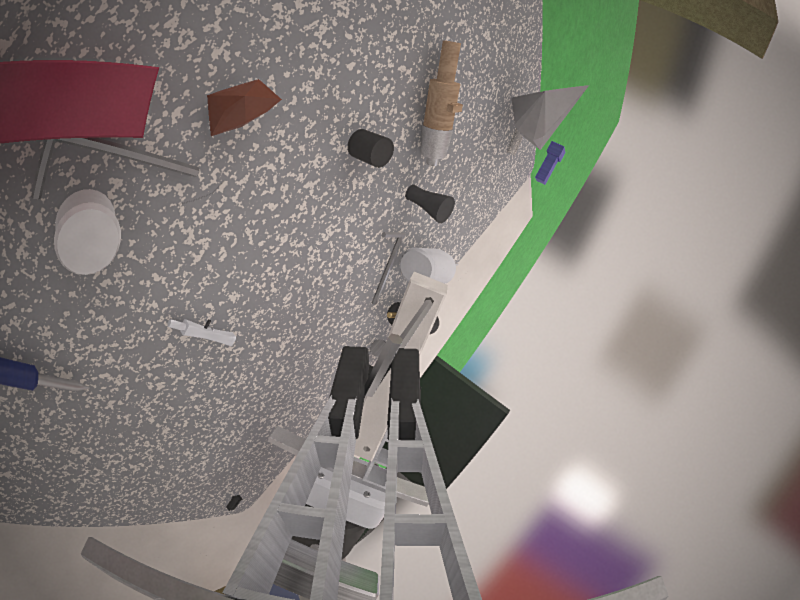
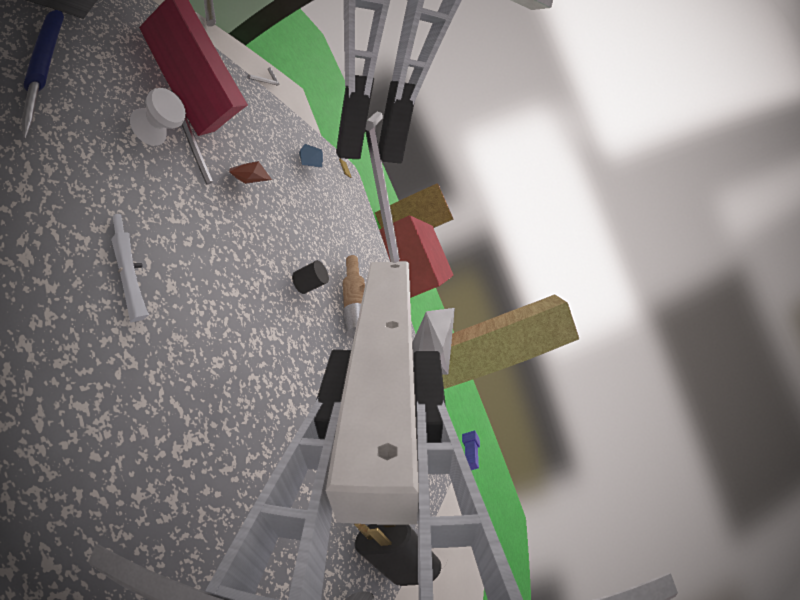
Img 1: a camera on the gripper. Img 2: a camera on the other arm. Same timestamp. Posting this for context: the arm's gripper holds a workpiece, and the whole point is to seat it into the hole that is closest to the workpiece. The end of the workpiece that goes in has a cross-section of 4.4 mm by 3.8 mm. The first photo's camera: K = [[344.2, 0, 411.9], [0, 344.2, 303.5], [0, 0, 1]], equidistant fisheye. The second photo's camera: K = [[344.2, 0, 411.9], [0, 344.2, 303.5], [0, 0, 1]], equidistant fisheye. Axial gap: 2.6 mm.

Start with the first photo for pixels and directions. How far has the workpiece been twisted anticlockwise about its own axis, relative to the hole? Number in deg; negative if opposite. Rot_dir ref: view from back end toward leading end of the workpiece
-6
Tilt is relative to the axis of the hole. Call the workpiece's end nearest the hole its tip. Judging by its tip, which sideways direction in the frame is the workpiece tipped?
Right
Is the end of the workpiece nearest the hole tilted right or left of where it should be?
right
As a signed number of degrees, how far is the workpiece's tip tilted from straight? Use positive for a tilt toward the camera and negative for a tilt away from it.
+10°
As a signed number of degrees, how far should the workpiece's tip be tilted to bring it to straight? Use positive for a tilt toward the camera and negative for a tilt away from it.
-10°
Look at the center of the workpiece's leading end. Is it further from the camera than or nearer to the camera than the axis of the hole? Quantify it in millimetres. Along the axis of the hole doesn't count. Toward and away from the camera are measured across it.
0.0 mm
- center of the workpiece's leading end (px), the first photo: (428,303)
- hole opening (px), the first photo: (428,301)
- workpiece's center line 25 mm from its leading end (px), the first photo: (410,329)
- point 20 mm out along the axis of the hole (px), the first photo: (424,317)
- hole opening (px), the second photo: (395,266)
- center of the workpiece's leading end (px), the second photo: (395,260)
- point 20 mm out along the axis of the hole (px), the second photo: (394,224)
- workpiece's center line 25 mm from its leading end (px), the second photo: (385,211)
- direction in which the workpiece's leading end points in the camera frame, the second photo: [0.13, 0.77, 0.63]
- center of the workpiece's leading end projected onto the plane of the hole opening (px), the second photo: (395,266)
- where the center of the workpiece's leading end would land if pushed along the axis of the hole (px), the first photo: (429,301)
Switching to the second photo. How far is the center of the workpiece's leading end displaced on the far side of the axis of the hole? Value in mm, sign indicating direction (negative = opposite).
0.0
